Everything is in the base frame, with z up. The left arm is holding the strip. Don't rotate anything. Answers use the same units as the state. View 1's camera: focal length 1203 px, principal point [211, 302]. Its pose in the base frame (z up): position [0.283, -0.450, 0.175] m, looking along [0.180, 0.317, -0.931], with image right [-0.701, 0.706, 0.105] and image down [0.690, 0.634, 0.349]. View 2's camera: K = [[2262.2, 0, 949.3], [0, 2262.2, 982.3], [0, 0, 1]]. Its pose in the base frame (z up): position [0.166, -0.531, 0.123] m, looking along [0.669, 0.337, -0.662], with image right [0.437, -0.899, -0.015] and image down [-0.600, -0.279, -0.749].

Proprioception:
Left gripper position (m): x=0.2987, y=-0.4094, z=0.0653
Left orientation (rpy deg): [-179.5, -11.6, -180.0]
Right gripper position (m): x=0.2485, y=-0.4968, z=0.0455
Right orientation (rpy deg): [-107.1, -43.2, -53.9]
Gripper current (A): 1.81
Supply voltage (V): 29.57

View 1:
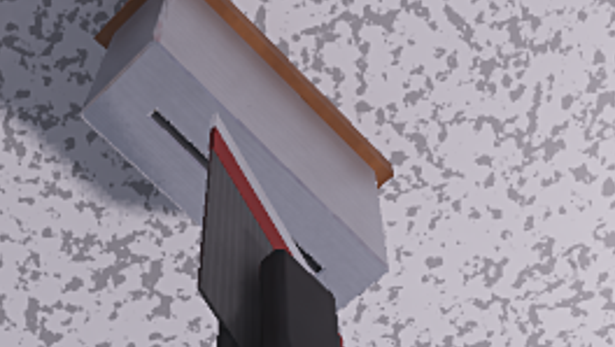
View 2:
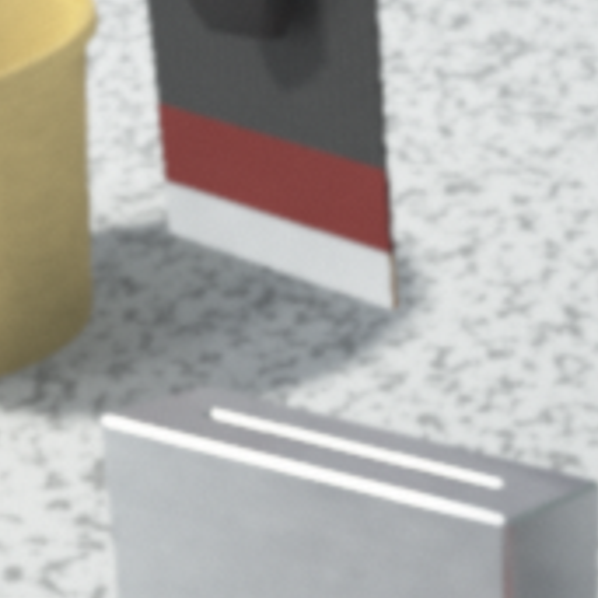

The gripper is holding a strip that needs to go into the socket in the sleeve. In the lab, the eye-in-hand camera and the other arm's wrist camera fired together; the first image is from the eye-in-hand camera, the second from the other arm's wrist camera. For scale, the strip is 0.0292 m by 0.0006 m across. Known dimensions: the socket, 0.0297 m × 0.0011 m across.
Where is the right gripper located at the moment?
x=0.2485, y=-0.4968, z=0.0455
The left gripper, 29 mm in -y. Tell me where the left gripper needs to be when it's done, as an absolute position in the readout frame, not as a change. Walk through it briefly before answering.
Now at x=0.2987, y=-0.4094, z=0.0653
Move by x=0.0000, y=-0.0290, z=0.0000
x: 0.2987 + 0.0000 = 0.2987
y: -0.4094 - 0.0290 = -0.4384
z: 0.0653 + 0.0000 = 0.0653
Answer: x=0.2987, y=-0.4384, z=0.0653
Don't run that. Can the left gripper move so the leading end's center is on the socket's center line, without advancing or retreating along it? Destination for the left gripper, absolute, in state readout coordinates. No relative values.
x=0.3050, y=-0.4101, z=0.0638
